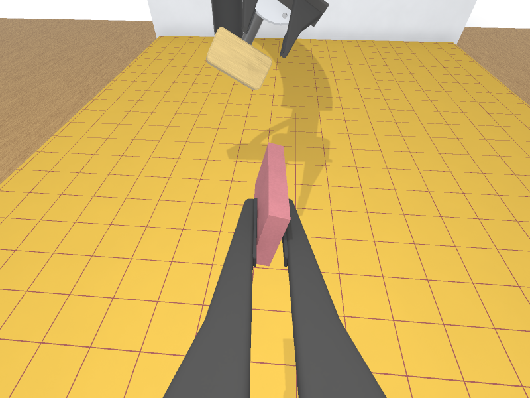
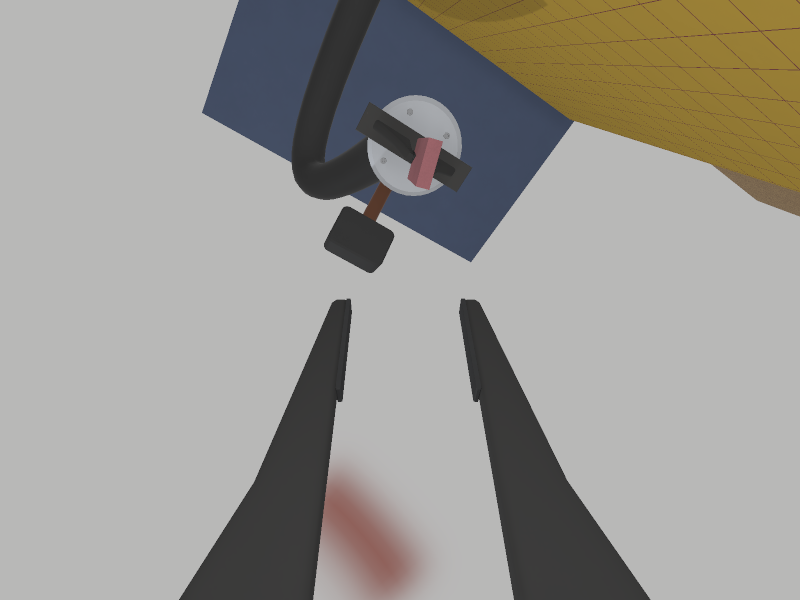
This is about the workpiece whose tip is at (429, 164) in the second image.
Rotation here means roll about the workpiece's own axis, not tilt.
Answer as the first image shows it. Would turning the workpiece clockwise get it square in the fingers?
no
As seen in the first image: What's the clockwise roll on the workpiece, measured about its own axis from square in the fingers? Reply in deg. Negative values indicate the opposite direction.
15.4
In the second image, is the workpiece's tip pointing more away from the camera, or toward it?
toward
